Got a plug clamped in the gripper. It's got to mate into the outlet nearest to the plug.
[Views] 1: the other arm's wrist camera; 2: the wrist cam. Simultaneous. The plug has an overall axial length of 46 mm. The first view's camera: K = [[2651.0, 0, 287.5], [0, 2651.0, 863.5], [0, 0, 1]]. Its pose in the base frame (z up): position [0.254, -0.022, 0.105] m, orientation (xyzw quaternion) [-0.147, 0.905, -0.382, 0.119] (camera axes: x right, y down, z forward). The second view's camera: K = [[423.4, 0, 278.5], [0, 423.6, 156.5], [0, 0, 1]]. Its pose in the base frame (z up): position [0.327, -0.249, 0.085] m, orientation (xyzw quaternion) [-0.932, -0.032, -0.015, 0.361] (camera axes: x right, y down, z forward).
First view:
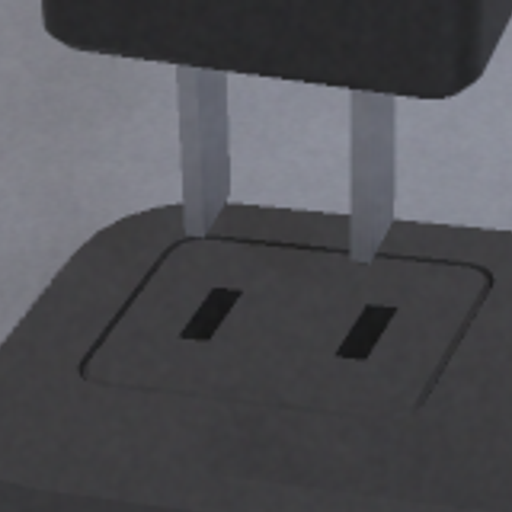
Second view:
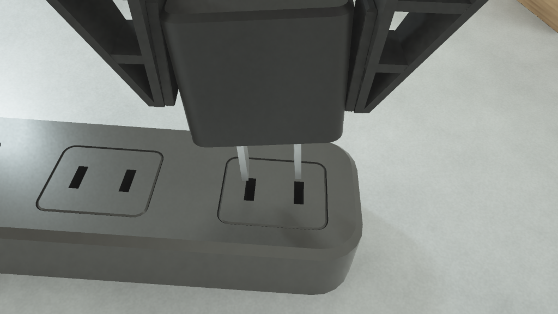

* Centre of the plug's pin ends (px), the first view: x=290, y=230
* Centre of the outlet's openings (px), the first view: x=287, y=322
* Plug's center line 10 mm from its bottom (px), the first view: x=287, y=108
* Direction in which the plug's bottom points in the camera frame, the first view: [0.02, 0.70, 0.72]
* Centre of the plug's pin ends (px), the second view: x=271, y=171
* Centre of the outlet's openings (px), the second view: x=274, y=190
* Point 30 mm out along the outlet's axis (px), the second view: x=280, y=102
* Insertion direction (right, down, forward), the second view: [-0.05, 0.67, 0.74]
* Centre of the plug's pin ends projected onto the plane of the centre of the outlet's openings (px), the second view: x=270, y=190
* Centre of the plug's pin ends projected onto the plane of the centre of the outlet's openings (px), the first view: x=300, y=323
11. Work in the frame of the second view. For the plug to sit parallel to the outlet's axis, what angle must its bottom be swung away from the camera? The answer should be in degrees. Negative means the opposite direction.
+1
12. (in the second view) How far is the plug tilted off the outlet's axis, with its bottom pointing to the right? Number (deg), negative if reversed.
+5
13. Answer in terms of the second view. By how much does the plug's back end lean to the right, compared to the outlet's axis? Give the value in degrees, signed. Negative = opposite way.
-5
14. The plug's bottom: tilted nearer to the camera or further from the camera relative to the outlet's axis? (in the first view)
Further
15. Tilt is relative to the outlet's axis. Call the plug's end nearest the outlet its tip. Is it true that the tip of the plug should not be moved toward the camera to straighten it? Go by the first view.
No
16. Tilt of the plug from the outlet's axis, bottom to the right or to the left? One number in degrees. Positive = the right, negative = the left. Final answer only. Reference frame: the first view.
-5
